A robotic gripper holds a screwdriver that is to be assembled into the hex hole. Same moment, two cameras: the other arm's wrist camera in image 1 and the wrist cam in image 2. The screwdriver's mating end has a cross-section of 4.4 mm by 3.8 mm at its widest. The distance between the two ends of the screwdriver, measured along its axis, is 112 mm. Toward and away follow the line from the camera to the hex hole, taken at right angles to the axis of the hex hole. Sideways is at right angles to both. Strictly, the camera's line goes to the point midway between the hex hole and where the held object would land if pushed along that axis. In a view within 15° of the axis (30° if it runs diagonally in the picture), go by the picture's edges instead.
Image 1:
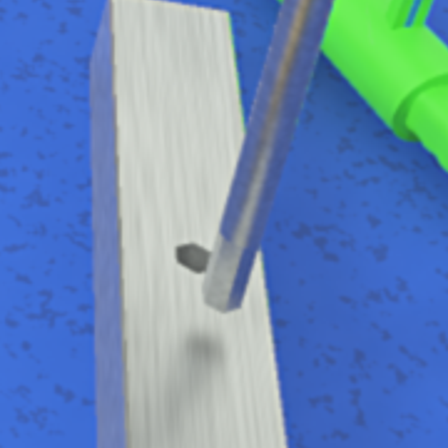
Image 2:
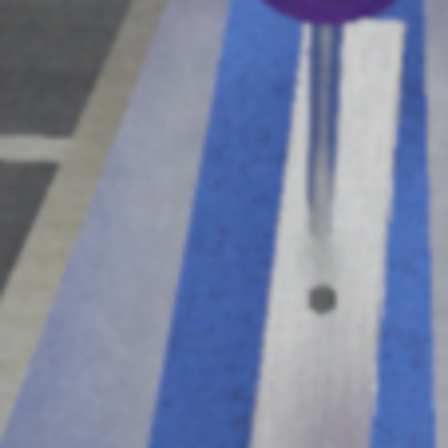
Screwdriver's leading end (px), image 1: [220, 299]
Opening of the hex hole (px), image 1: [195, 257]
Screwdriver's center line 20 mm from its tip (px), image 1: [261, 159]
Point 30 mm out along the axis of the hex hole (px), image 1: [265, 49]
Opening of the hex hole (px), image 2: [321, 299]
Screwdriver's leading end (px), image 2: [319, 227]
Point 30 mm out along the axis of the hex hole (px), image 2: [316, 207]
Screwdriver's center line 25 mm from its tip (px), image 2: [322, 146]
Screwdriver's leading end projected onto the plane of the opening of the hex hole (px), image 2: [320, 237]
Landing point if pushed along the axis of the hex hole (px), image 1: [212, 322]
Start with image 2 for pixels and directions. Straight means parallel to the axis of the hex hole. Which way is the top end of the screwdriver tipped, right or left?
It's tipped right.
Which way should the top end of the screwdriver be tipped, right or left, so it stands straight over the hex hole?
It should be tipped left.
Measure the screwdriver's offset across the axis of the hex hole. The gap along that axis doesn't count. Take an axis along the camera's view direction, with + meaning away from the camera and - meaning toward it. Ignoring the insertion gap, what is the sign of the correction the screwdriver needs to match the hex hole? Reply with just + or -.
-
